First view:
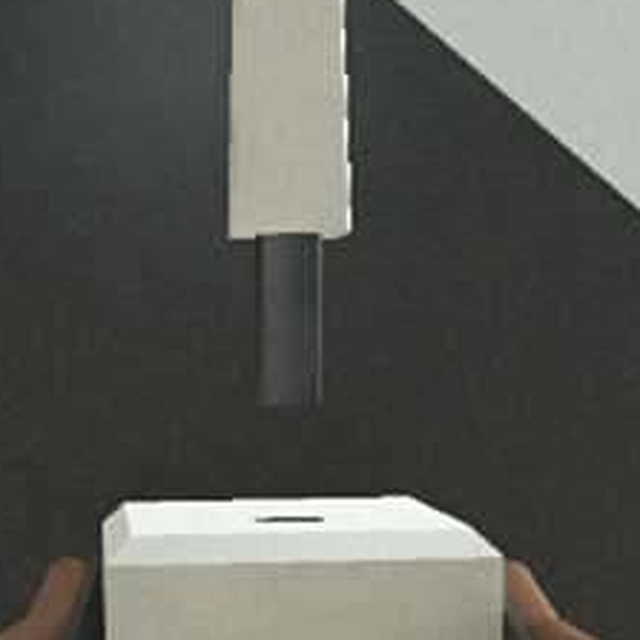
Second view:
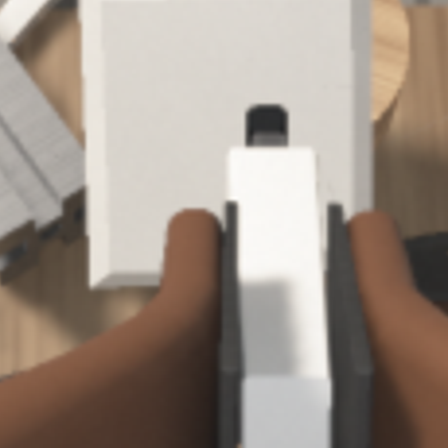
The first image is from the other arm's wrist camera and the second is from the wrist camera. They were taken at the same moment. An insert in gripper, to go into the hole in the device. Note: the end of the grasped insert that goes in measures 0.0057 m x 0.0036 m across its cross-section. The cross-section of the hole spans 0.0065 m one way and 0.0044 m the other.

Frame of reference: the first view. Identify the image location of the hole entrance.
(289, 519)
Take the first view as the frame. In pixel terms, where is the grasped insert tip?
(288, 404)
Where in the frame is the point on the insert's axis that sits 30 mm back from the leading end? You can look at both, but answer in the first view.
(286, 62)
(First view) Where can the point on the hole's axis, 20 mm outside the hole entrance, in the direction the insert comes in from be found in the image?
(288, 297)
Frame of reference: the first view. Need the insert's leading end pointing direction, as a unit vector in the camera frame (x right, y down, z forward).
[0.01, 1.00, 0.10]
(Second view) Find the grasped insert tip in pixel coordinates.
(269, 161)
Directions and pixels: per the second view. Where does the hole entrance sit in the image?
(266, 135)
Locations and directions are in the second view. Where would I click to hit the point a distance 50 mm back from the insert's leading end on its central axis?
(280, 333)
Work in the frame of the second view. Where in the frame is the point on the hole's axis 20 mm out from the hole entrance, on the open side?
(270, 187)
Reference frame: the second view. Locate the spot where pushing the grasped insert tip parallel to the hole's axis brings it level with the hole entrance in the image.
(267, 135)
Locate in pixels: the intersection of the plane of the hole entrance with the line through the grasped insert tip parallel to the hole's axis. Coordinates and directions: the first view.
(289, 519)
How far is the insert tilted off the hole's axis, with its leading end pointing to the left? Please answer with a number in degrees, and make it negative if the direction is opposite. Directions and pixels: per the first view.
0
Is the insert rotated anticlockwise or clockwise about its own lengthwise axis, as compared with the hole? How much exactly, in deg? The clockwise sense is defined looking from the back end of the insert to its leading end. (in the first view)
clockwise, 2 deg
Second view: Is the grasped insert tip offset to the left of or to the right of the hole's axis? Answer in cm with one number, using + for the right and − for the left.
0.0
